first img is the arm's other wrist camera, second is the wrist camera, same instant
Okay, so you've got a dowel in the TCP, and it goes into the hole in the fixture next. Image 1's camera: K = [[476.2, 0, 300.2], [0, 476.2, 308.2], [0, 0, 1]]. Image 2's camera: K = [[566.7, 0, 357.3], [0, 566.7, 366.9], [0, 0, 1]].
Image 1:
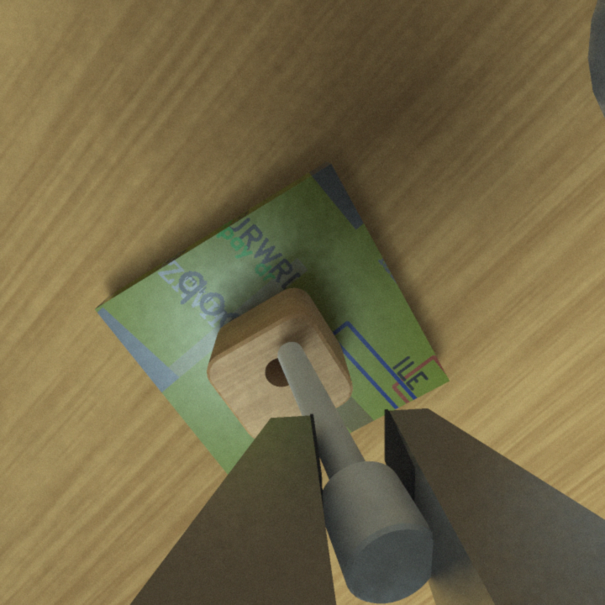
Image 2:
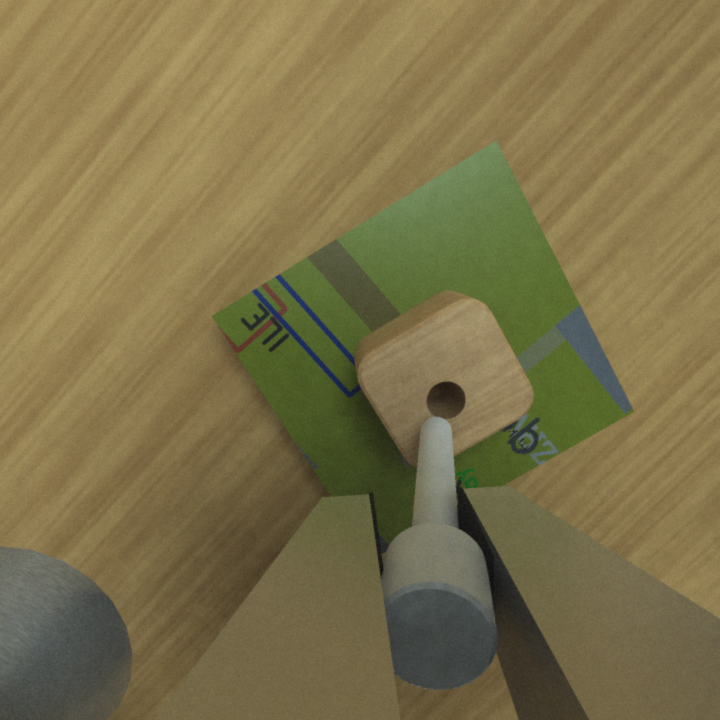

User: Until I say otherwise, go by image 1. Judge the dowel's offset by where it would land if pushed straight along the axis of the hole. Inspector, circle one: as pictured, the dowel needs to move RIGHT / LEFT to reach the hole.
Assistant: Left
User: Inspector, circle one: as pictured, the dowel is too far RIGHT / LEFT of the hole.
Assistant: Right
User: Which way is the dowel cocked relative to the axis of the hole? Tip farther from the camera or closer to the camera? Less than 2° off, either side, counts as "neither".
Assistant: neither
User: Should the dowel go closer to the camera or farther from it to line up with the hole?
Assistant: Farther
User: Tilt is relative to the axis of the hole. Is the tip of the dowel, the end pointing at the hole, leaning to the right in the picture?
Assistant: No
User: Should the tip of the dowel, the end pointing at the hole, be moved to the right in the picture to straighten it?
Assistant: Yes
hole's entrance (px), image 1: (281, 372)
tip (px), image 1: (290, 354)
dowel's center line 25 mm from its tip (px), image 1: (314, 402)
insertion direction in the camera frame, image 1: [-0.04, -0.34, 0.94]
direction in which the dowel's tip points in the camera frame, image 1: [-0.22, -0.32, 0.92]
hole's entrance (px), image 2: (446, 400)
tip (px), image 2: (436, 431)
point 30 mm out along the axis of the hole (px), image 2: (480, 447)
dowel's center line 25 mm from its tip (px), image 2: (435, 478)
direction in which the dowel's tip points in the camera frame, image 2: [0.14, -0.22, 0.97]
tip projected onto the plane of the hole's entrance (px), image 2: (434, 428)
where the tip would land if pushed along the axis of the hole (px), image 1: (290, 350)
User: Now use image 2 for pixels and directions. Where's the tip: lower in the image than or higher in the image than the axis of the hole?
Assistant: lower
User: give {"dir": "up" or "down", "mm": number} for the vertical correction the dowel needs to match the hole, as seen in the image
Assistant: {"dir": "up", "mm": 6.4}
